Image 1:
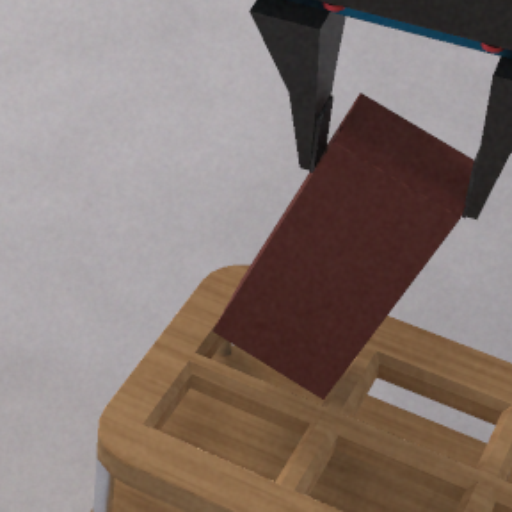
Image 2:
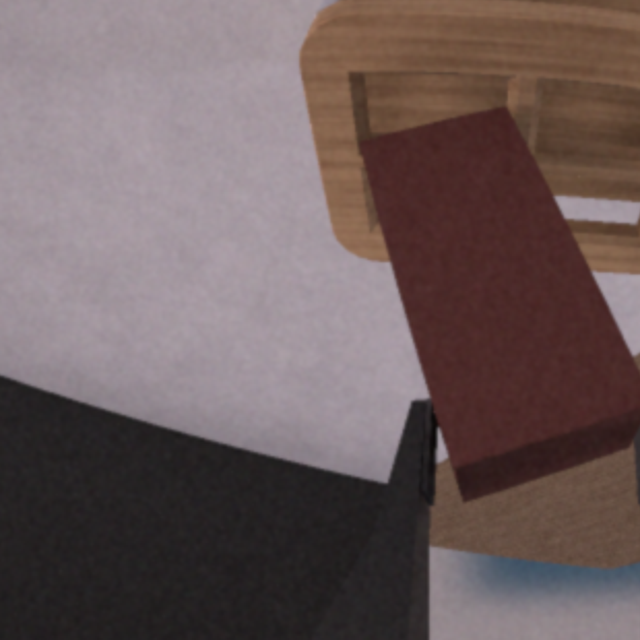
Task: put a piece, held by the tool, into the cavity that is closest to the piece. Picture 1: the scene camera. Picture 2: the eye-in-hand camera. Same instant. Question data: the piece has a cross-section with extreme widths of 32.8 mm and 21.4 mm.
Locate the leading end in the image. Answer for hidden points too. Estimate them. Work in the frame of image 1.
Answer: (280, 339)
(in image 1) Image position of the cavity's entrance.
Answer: (279, 349)
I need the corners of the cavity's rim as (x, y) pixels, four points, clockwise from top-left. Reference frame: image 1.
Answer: (239, 302), (354, 347), (322, 399), (204, 350)
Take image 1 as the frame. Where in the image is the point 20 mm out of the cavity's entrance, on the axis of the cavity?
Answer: (288, 292)
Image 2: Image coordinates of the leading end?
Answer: (437, 156)
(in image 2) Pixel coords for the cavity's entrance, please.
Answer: (434, 117)
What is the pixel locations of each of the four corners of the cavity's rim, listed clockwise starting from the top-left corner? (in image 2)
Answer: (357, 78), (510, 82), (503, 155), (366, 151)
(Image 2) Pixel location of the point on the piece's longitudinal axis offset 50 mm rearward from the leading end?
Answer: (507, 339)
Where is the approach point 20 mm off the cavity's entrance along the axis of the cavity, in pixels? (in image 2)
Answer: (426, 177)
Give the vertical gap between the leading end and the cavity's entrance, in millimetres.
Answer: 8.2 mm
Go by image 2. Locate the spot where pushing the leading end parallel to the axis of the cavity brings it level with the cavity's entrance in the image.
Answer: (440, 133)
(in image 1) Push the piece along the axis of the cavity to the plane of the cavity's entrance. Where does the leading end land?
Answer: (277, 362)
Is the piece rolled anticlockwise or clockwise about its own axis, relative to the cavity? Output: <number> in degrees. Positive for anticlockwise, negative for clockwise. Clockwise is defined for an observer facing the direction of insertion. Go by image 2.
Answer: +5
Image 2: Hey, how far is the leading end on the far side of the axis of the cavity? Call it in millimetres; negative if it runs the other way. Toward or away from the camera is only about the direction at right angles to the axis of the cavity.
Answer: +4.6
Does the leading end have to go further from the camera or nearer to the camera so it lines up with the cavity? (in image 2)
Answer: Nearer
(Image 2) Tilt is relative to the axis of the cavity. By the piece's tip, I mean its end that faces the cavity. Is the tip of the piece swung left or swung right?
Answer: It's swung left.
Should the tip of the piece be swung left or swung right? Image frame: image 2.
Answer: It should be swung right.
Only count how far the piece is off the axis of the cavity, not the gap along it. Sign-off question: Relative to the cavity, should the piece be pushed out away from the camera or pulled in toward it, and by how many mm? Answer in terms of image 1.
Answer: Out away from the camera, 5.0 mm
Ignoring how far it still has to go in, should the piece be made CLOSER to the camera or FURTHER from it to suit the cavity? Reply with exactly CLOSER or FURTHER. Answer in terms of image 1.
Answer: FURTHER
